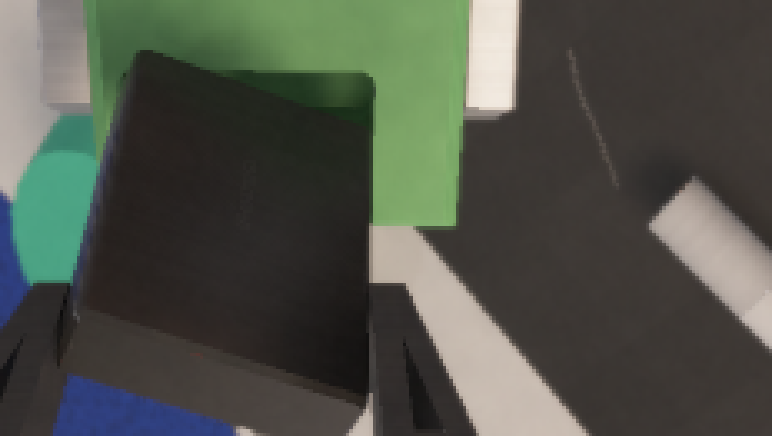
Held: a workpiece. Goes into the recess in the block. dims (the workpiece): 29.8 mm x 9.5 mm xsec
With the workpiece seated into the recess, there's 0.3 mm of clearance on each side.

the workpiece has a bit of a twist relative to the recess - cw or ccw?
cw
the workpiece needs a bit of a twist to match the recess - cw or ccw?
ccw
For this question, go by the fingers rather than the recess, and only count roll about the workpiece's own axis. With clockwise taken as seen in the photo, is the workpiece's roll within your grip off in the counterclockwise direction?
No
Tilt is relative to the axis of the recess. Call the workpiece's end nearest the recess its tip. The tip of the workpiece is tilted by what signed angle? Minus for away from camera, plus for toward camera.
+9.1°
